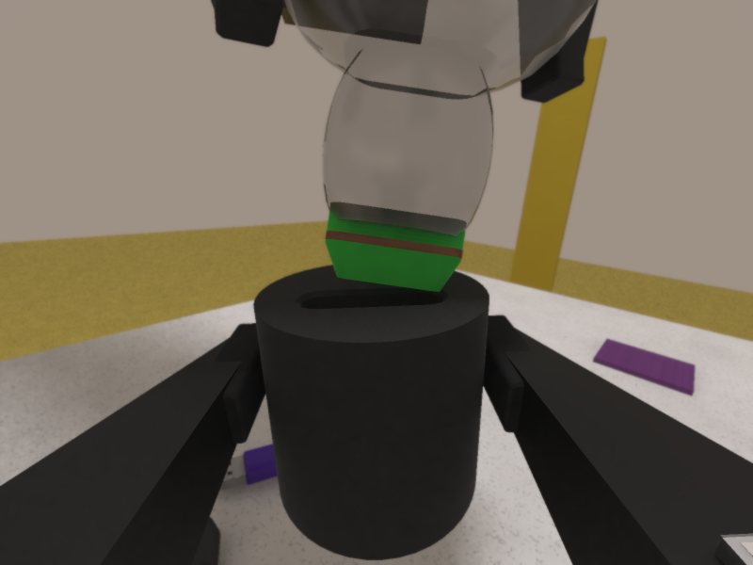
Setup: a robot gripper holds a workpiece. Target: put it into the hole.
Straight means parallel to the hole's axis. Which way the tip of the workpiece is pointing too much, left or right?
It points too much to the left.
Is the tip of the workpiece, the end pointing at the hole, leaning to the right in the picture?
No
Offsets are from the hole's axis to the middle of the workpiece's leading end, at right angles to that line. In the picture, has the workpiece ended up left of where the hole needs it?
No
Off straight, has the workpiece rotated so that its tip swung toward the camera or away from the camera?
Toward the camera
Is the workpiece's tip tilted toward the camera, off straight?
Yes.
